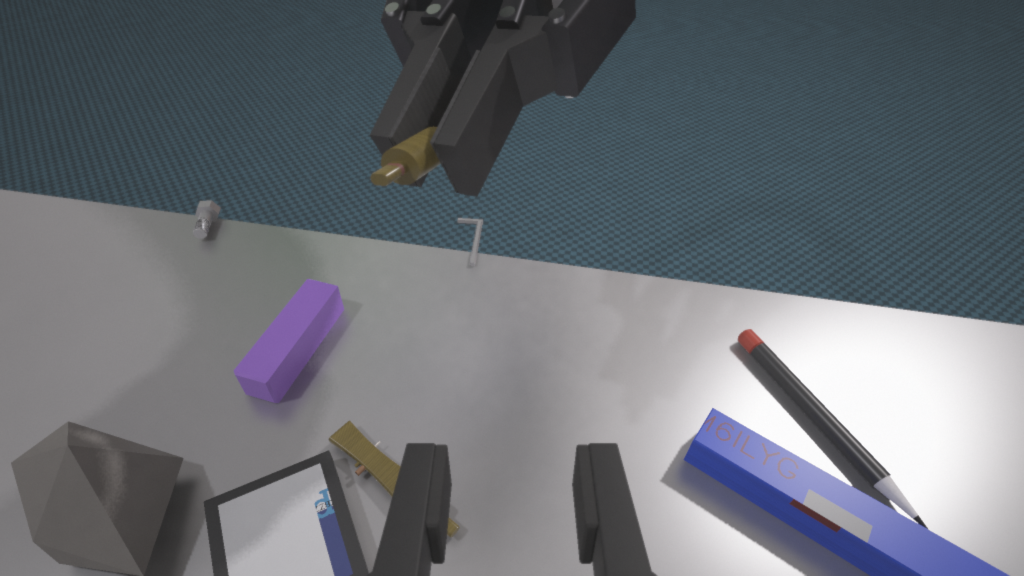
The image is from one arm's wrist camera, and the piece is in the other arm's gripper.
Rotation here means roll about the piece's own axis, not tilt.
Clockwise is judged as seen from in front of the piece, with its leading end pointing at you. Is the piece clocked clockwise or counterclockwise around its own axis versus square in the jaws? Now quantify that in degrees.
6° counterclockwise

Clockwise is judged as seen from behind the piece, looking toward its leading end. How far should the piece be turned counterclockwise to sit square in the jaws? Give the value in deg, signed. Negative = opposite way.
+6
